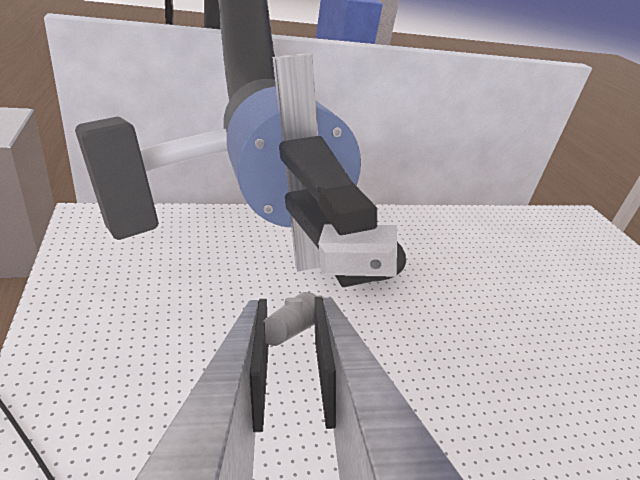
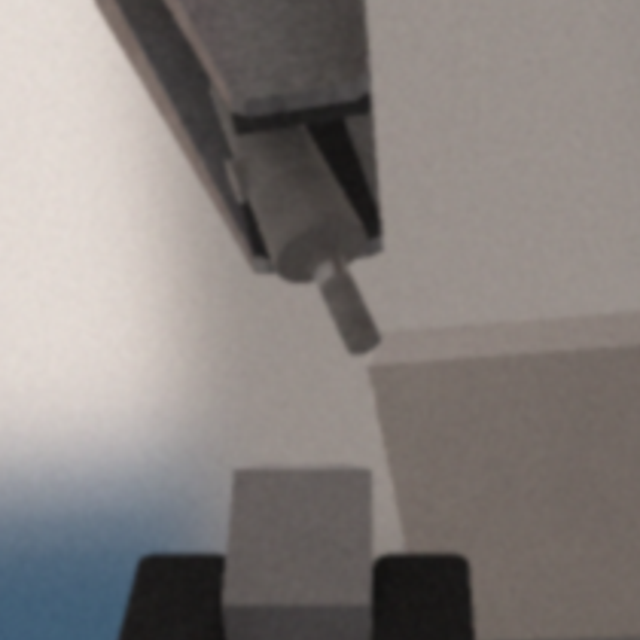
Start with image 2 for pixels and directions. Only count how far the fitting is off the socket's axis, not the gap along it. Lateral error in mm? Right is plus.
4.4 mm

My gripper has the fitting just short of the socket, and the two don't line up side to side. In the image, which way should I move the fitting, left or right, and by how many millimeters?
Left, 4.4 mm

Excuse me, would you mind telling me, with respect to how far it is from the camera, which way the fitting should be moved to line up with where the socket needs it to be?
Farther from the camera

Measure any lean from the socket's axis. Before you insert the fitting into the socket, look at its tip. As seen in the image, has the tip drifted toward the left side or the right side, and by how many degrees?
The right side, 23 degrees

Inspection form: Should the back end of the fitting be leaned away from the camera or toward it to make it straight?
The back end should be leaned 9° away from the camera.
